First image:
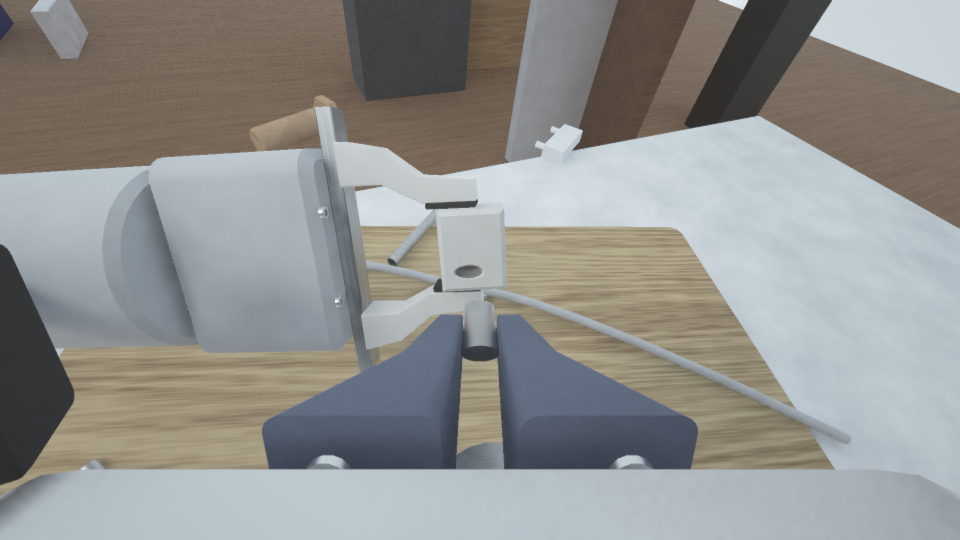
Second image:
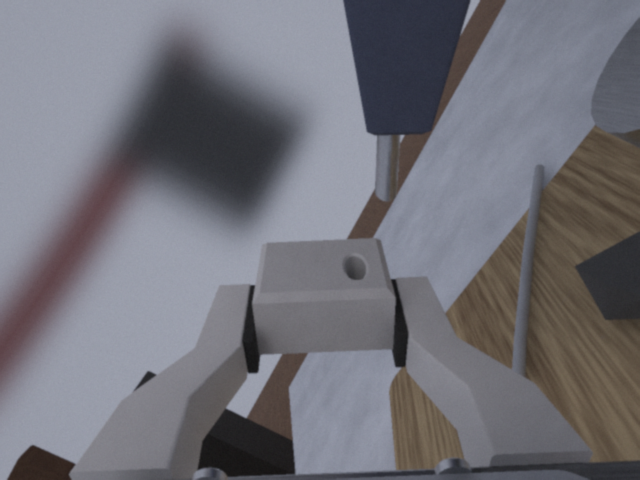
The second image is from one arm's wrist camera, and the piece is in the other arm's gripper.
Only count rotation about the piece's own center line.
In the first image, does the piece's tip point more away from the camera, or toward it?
Away
